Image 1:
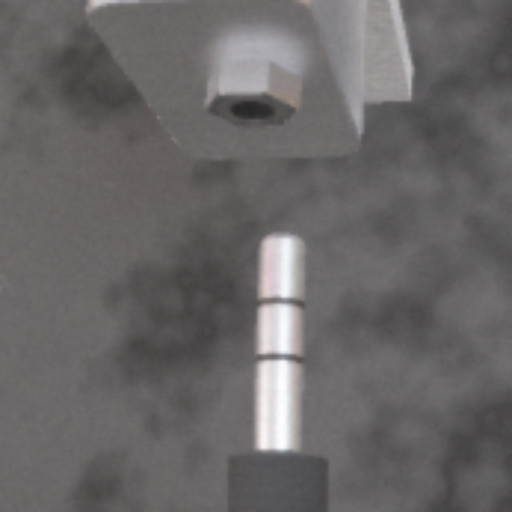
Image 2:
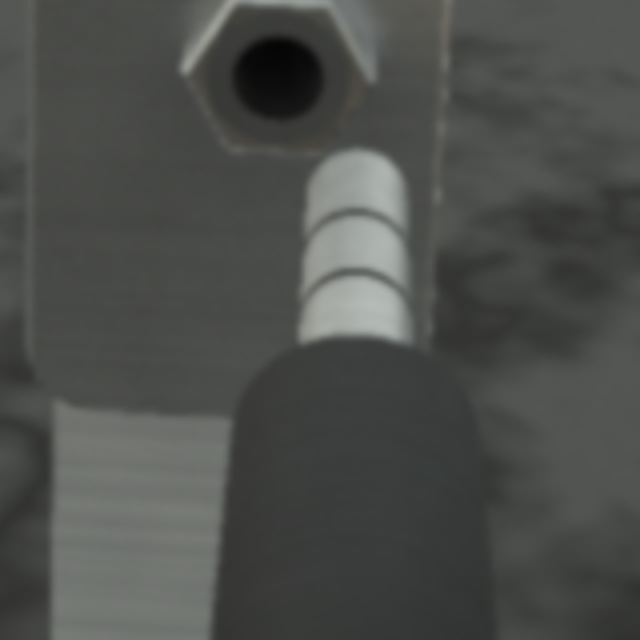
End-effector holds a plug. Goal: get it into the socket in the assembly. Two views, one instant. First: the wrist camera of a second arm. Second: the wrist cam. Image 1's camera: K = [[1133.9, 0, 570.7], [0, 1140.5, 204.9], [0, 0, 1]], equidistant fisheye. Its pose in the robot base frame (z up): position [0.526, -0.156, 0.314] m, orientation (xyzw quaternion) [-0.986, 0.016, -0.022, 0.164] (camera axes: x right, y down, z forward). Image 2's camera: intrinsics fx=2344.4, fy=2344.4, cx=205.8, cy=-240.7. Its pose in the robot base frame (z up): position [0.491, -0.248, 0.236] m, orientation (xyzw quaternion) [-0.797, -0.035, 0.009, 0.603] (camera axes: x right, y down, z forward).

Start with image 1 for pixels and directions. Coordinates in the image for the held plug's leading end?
(283, 238)
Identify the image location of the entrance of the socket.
(252, 110)
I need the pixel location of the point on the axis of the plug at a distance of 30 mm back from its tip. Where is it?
(277, 459)
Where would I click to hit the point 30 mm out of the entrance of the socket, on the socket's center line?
(241, 315)
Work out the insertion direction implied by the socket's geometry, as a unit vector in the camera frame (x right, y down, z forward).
[-0.04, -0.95, 0.32]
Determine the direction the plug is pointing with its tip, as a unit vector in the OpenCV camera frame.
[-0.04, -0.95, 0.32]
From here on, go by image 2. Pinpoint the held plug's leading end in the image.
(357, 189)
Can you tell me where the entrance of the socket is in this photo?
(278, 78)
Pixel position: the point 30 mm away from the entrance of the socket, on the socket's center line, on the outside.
(260, 276)
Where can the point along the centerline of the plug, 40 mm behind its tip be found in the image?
(354, 560)
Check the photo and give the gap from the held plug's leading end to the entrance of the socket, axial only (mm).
19.6 mm
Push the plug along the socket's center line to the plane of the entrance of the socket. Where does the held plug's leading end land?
(358, 68)
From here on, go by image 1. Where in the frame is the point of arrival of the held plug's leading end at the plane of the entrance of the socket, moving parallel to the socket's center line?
(289, 105)
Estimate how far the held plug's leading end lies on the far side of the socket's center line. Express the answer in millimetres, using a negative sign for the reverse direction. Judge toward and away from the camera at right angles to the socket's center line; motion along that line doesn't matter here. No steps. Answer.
-2.4
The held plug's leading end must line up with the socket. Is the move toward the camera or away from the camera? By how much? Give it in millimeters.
away, 2.4 mm
